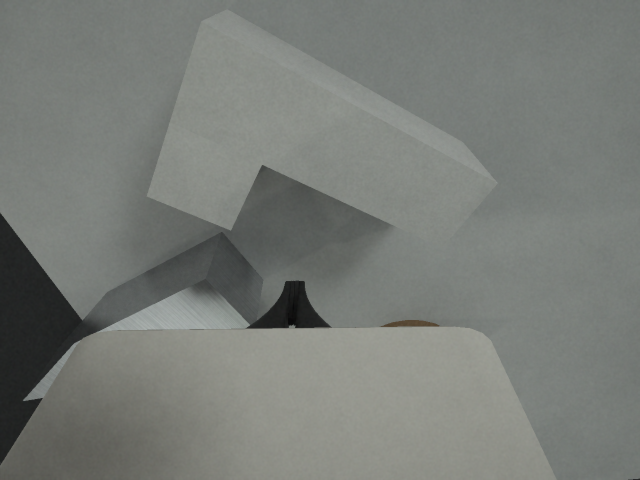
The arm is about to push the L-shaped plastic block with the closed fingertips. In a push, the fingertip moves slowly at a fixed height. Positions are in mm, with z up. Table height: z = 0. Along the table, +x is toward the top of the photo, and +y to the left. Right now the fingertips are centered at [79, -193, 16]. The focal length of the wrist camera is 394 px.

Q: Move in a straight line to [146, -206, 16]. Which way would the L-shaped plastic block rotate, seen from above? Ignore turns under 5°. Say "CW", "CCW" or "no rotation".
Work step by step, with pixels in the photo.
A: The push goes from [295, 283] to [328, 128].
In the photo, it goes mostly up.
The center of mass is at [311, 139].
The push's line passes right of the center of mass.
Pushing up, right of the center of mass, turns it counterclockwise.
Answer: CCW

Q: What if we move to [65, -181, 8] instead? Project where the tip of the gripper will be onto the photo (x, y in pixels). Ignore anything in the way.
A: [271, 295]
